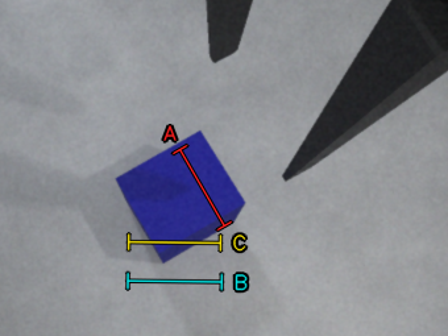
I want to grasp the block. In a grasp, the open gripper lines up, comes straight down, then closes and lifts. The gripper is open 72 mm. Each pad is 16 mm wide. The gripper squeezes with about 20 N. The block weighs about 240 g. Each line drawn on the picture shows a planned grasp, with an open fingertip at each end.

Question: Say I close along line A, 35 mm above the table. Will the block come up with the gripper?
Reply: Yes
